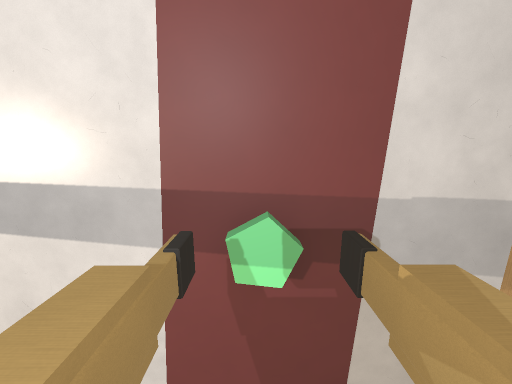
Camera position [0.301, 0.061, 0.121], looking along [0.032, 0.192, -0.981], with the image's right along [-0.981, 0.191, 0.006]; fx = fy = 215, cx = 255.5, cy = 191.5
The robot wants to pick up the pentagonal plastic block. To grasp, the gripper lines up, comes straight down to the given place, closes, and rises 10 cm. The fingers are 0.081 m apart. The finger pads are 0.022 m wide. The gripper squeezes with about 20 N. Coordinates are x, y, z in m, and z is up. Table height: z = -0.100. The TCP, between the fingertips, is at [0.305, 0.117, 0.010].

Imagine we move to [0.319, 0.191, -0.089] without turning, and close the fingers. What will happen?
It's held firmly, and lifts cleanly.

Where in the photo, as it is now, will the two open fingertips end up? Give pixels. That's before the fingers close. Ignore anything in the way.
[224, 273] and [299, 273]
